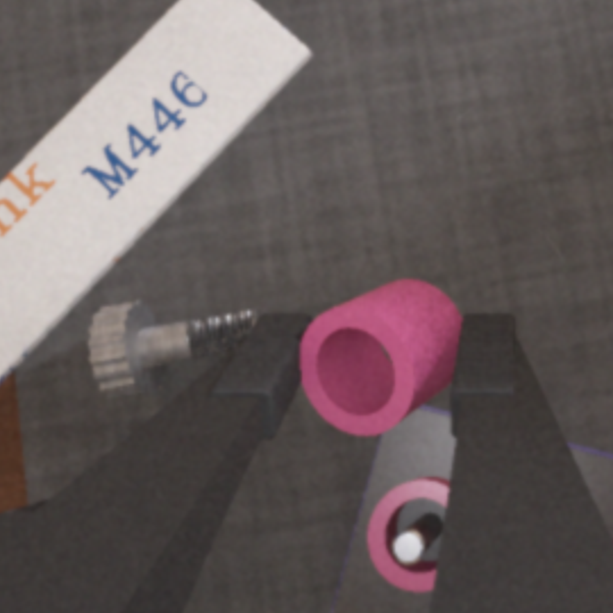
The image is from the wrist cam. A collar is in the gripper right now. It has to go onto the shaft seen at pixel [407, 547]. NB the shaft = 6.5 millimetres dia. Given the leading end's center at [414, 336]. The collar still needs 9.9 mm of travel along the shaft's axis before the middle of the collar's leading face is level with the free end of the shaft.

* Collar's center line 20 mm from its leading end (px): [360, 368]
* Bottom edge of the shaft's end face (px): [407, 560]
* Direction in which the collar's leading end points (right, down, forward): [0.36, -0.16, 0.92]
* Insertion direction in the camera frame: [-0.01, 0.23, 0.97]
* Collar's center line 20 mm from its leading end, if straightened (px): [401, 325]
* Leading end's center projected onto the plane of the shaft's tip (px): [419, 341]

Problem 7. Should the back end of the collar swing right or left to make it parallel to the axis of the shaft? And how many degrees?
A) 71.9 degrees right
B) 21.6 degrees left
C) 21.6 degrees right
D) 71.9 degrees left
C

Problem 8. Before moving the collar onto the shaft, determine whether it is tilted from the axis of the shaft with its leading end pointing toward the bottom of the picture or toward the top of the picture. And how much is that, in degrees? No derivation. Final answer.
Up, 21.7 degrees

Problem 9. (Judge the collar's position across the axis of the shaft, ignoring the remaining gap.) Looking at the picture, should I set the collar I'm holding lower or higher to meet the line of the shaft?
lower

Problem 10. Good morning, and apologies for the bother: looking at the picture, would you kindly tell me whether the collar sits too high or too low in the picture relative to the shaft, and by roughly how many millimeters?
Too high, by 40.6 mm
